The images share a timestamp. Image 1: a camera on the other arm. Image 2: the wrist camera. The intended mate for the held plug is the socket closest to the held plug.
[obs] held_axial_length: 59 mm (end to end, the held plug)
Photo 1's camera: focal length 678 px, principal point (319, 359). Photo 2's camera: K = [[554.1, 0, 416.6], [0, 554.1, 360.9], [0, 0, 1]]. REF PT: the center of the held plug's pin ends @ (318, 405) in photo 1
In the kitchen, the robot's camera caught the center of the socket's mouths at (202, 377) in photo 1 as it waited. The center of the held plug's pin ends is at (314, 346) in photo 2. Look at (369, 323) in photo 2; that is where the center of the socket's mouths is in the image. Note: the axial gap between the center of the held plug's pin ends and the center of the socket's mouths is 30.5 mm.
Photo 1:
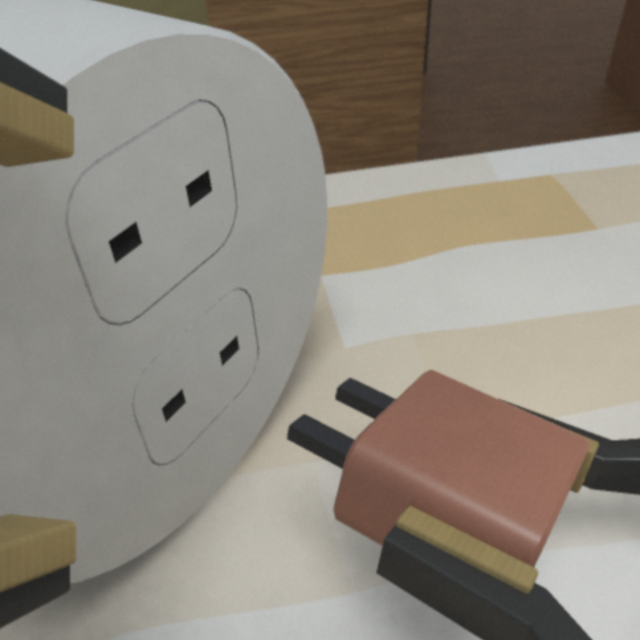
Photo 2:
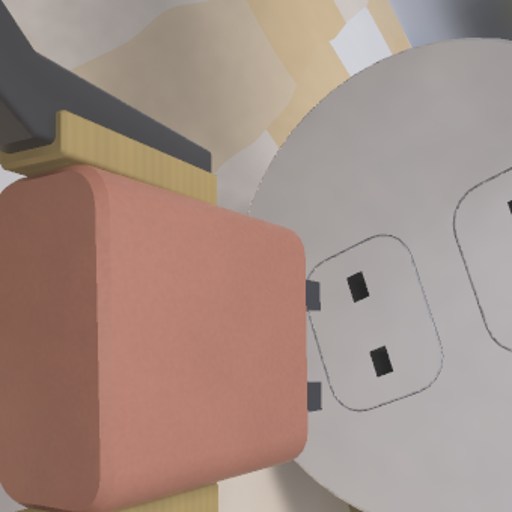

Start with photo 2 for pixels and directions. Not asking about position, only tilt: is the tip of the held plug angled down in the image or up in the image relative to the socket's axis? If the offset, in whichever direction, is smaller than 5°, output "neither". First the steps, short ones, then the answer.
Tip at (314, 346)
50 mm back along its center line: (106, 343)
If it were straight, that would be at (114, 339)
The difference has a component of 5.0 px down in the image
At about 7.04 px/mm, that's 5.0 / 7.04 = 0.7 mm
Its back end leans asin(0.7 / 50) = 1° that way, so its tip points up in the image
Final answer: neither

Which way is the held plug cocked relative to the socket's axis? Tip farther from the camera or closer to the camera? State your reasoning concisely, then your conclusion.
If it were straight, the held plug would be seen about 34° from end-on
It's seen about 36° from end-on
Its back end leans 36 - 34 = 2° farther from the camera, so its tip points closer to the camera
Final answer: Closer

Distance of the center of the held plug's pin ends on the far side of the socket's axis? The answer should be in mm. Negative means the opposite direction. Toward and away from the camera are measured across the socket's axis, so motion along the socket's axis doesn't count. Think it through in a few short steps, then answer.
Photo 2: tip at (314, 346), socket at (369, 323)
Photo 1: tip at (318, 405), socket at (202, 377)
Let g be the gap along the axis, d the offset away from photo 2's camera, and s the offset downward in photo 2
s ≈ 6.6 mm
In photo 2 it looks 11.5 mm out along the axis: 0.48 g + 0.88 d - 0.04 s = 11.5
In photo 1 it looks 27.9 mm out along the axis: 0.85 g + 0.29 d + 0.44 s = 27.9
Solving: g = 30.5 mm, d = -3.3 mm
Final answer: -3.3

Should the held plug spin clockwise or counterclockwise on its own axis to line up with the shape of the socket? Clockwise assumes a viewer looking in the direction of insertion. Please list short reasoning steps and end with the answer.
Across its tip, its midline runs from (314, 283) to (315, 409)
Matched to the socket, that would run from (297, 287) to (332, 406)
So it's rolled about 19° clockwise
Final answer: Counterclockwise
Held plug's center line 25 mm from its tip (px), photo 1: (410, 451)
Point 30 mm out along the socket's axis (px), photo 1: (300, 425)
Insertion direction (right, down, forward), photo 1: [-0.84, -0.37, 0.40]
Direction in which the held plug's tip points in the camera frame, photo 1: [-0.84, -0.40, 0.37]
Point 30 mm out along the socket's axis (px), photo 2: (306, 316)
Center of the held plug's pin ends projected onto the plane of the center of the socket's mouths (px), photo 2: (377, 348)
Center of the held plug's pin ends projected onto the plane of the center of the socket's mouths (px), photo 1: (220, 359)
